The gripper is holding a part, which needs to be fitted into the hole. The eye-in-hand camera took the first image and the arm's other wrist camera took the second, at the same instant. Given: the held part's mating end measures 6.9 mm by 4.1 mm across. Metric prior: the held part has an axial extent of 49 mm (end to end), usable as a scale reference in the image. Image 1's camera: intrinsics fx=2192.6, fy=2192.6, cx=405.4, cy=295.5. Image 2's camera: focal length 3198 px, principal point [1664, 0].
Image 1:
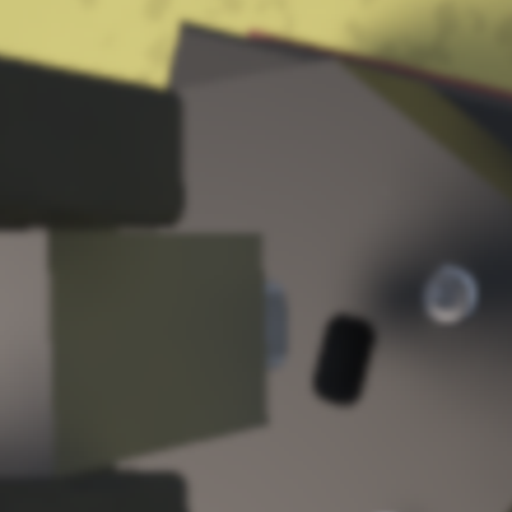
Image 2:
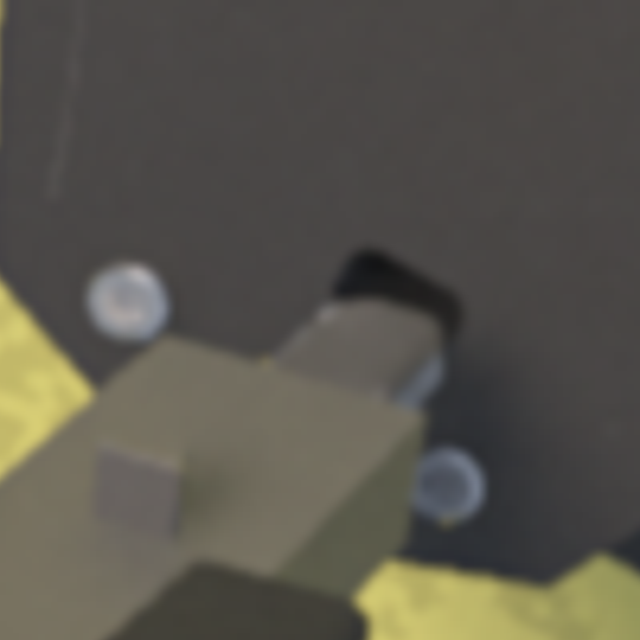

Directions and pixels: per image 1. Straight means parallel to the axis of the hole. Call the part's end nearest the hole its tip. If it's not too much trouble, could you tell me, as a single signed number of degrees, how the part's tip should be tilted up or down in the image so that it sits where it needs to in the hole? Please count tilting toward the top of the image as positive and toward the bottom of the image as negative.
-2.4°

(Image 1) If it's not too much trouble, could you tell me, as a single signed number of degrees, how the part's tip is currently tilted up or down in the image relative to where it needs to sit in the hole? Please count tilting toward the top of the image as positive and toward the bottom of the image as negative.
+2.4°

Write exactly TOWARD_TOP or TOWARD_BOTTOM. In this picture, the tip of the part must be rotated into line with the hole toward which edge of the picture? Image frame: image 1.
TOWARD_BOTTOM

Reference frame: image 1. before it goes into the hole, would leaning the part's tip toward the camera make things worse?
no

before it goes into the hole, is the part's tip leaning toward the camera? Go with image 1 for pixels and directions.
no

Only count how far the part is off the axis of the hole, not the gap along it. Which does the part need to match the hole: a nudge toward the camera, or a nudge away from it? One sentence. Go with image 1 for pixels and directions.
It needs a nudge toward the camera.

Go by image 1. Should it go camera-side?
Yes.

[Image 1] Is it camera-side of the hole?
No.

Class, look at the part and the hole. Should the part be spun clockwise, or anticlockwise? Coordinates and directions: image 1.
clockwise

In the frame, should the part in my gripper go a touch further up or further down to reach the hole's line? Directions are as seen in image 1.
down

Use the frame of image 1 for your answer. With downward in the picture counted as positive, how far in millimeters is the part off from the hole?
-2.9 mm

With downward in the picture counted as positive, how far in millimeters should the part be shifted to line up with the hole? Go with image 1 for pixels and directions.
+2.9 mm
